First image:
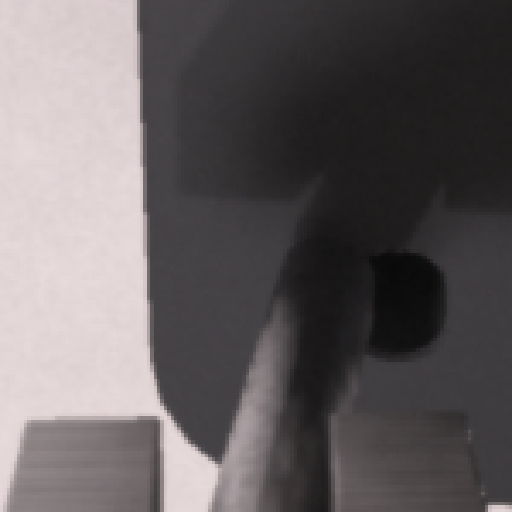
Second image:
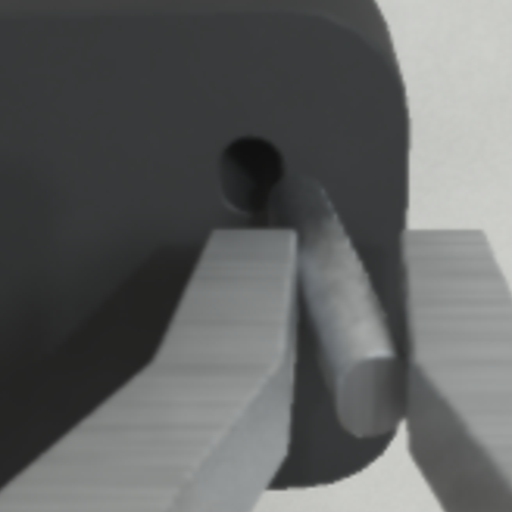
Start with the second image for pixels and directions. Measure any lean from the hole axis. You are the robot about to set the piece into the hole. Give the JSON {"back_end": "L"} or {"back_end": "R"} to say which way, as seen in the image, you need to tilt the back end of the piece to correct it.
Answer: {"back_end": "L"}
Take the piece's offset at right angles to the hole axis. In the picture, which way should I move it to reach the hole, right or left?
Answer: left
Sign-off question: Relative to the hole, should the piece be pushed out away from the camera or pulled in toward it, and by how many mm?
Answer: In toward the camera, 2.8 mm
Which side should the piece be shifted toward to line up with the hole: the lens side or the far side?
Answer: the lens side
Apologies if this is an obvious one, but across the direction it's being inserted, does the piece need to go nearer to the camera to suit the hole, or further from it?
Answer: nearer
